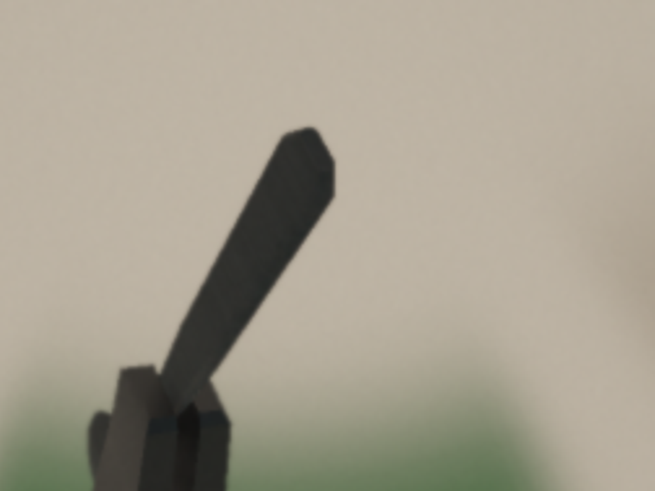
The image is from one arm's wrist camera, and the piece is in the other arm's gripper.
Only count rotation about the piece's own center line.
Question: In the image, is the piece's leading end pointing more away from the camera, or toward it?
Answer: toward

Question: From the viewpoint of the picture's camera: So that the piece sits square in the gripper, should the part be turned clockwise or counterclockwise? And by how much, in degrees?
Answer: clockwise, 14 degrees

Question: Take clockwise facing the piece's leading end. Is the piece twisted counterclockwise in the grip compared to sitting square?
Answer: yes

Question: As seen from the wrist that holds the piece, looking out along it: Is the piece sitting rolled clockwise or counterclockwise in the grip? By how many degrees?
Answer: clockwise, 14 degrees

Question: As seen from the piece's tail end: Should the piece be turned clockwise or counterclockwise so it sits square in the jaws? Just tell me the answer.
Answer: counterclockwise
